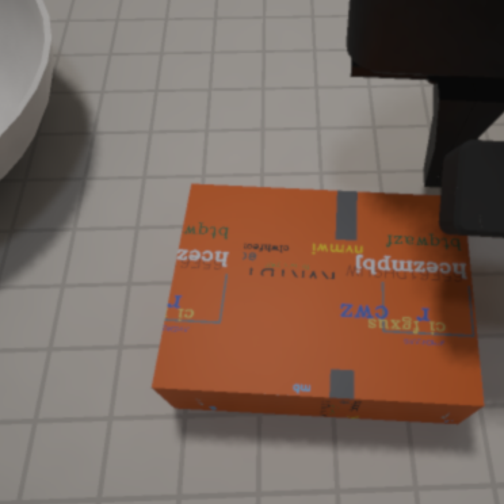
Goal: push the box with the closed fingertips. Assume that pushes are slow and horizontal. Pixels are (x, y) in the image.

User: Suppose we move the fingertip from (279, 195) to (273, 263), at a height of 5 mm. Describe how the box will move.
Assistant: It slides, and turns counterclockwise by about 10° (seen from above).
